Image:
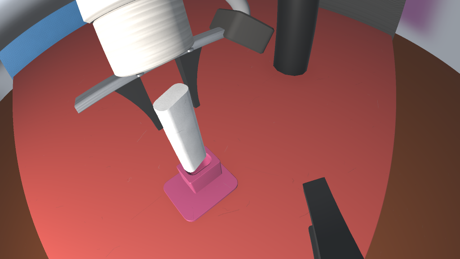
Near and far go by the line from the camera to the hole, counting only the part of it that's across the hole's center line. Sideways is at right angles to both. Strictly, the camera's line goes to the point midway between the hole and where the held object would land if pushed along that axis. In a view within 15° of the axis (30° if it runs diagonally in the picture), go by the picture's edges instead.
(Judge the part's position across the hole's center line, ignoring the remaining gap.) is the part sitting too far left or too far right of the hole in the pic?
too far left
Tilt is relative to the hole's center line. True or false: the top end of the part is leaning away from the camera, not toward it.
False
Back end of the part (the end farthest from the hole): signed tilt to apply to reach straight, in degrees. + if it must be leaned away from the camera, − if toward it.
2°
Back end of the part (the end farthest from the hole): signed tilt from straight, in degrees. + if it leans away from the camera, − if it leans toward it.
-2°
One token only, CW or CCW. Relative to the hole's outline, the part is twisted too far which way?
CCW
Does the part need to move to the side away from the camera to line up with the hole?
Yes
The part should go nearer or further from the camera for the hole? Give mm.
Further, 5.2 mm.
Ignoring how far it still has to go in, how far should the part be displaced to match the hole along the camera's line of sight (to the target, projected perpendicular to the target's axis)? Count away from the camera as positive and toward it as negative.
+5.2 mm
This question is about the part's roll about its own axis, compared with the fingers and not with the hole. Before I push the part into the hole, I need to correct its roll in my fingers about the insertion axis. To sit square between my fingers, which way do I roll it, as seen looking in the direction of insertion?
Clockwise
